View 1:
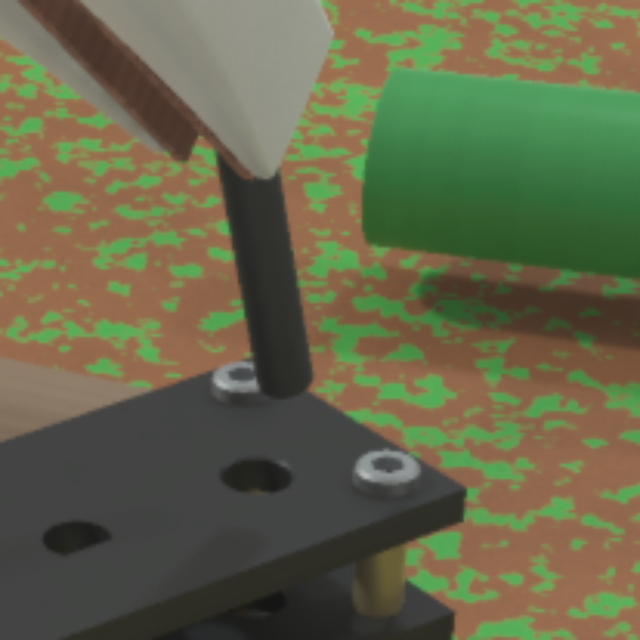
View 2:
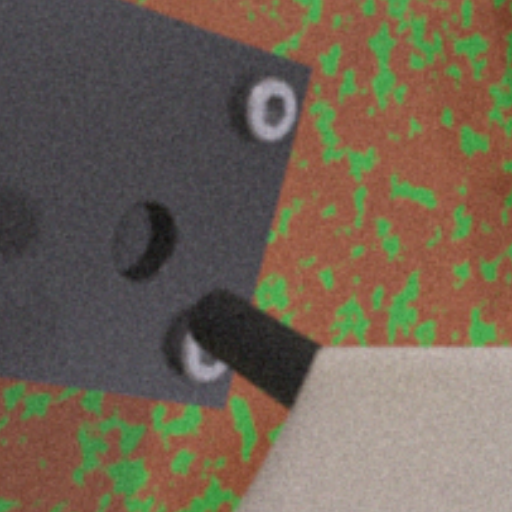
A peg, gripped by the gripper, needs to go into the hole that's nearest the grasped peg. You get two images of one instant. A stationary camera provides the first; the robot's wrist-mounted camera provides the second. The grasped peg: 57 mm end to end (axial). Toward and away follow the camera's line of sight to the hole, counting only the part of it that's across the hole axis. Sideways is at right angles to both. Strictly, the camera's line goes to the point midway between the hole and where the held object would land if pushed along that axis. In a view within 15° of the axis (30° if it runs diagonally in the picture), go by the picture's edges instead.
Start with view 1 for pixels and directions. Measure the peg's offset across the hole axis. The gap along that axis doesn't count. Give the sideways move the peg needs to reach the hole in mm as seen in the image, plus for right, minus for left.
-2.4 mm
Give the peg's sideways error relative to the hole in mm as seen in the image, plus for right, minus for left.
+2.4 mm
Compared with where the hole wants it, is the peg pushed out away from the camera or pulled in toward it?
Pulled in
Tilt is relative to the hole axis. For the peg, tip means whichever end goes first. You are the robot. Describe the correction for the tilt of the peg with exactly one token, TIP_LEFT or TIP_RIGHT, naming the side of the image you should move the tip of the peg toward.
TIP_LEFT
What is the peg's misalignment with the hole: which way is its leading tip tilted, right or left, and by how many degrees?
Right, 9 degrees
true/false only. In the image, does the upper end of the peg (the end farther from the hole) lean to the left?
true
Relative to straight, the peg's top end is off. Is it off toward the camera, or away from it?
toward
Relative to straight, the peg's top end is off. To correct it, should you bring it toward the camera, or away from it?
away
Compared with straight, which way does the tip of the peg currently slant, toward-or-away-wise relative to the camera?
Away from the camera
